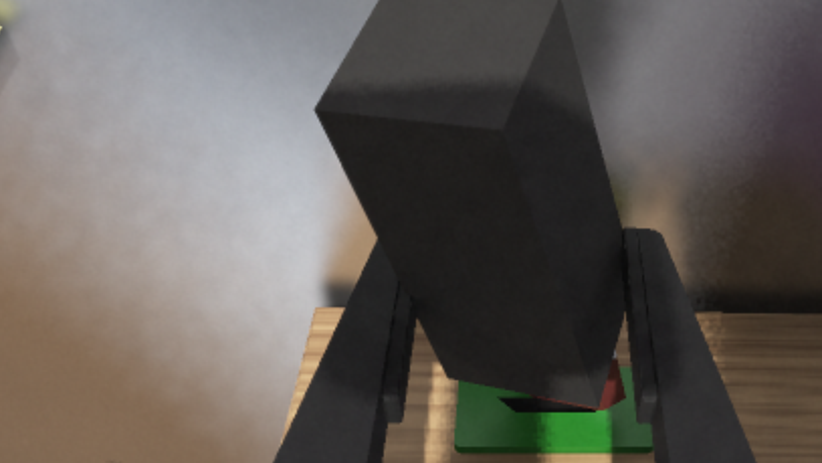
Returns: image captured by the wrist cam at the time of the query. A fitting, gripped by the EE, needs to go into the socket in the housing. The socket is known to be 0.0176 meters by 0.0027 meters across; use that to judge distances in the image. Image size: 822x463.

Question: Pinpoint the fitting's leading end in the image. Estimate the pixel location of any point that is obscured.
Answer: (569, 396)
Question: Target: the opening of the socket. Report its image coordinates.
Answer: (555, 405)
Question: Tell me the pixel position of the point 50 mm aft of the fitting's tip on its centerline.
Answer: (487, 178)
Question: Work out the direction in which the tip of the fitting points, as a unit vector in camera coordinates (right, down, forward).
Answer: [0.14, 0.52, 0.84]
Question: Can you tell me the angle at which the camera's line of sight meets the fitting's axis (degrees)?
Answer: 26 degrees
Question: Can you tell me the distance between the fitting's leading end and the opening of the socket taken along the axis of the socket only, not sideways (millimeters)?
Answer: 2.1 mm
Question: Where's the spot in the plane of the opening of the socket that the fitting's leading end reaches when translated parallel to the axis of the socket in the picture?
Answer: (568, 404)
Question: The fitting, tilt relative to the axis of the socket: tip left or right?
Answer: Right
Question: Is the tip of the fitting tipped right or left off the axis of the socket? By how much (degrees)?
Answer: Right, 11 degrees
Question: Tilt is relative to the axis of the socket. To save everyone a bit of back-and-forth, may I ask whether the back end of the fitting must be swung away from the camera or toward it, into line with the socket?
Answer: Away
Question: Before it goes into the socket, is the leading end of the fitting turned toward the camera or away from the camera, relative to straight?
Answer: away
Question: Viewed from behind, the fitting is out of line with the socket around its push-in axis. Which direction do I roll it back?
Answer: Counterclockwise
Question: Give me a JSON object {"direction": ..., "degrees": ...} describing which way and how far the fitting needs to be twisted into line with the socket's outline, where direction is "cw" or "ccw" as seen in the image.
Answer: {"direction": "ccw", "degrees": 18}
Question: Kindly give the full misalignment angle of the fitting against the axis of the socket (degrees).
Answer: 16 degrees
